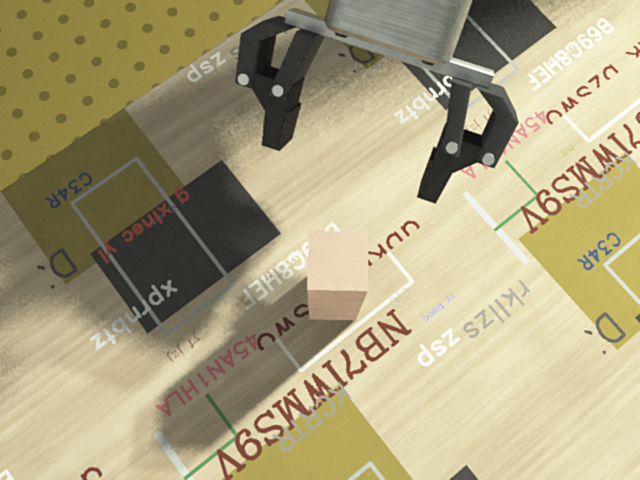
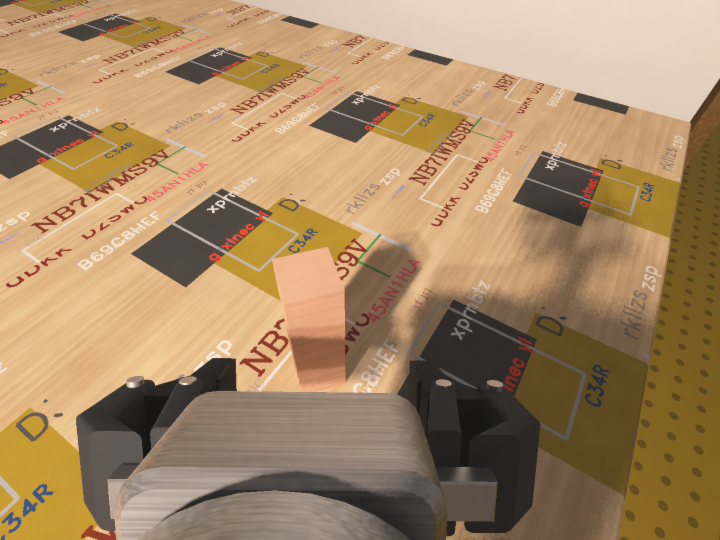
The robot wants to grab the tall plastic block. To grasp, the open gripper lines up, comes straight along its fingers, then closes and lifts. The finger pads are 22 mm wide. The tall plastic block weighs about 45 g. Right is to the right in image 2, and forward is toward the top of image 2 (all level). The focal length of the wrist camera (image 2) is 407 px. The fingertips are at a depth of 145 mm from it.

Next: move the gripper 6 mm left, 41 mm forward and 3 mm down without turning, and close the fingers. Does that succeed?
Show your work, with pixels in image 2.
Open fingertips: [242, 297] and [385, 300]
Their height above the table: 70 mm
Way in: clear.
The fingers overlap it by 18 mm from their tips.
Width at the pads: 28 mm
Once gripped, the pads press on it head-on.
Weight: about 45 g
Center of mass: [313, 329]
The pads can hold that.
Answer: Yes.
